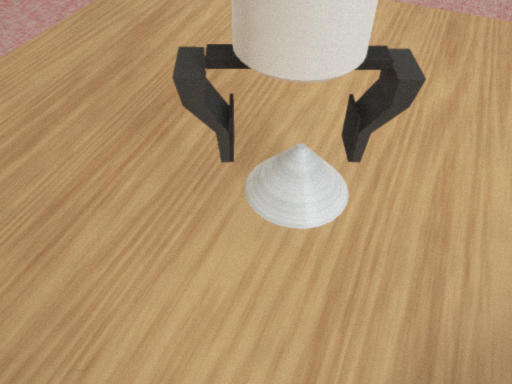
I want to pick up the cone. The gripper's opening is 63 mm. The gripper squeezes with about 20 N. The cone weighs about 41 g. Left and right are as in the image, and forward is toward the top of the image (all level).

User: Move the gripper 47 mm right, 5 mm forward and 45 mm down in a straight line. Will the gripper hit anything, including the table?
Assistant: Yes.
